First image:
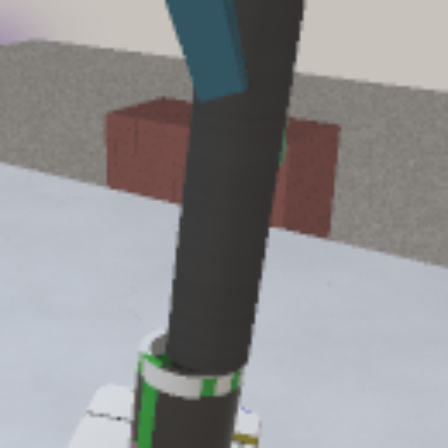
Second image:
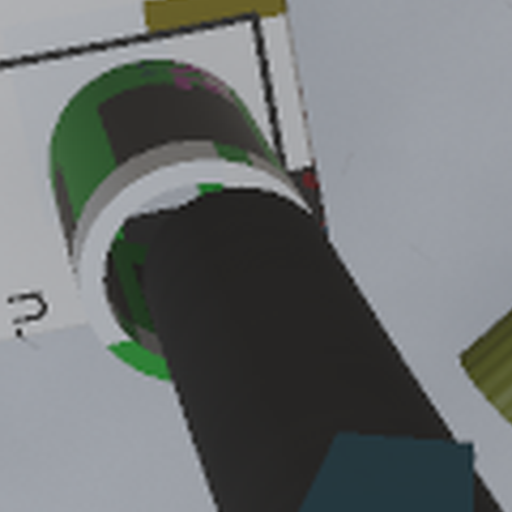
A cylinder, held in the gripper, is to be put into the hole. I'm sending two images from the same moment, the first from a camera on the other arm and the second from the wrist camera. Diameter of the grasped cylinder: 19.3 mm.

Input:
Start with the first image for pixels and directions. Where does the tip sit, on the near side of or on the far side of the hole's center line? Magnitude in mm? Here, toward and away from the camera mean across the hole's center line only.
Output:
near side, 0.9 mm

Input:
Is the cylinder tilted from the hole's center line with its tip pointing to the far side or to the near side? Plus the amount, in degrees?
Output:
near side, 1.6°

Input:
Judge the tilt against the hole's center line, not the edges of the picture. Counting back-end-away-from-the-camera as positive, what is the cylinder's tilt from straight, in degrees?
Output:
1.6 degrees
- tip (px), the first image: (207, 353)
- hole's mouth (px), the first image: (193, 351)
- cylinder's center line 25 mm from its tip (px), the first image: (220, 250)
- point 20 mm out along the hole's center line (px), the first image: (204, 271)
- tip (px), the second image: (239, 275)
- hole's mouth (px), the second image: (204, 275)
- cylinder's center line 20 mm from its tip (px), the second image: (280, 364)
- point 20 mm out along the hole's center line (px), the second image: (245, 368)
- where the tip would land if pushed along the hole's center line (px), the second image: (238, 273)
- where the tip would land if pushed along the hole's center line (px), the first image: (206, 354)

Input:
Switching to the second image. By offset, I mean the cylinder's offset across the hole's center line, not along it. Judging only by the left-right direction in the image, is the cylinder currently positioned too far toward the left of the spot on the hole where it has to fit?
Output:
No
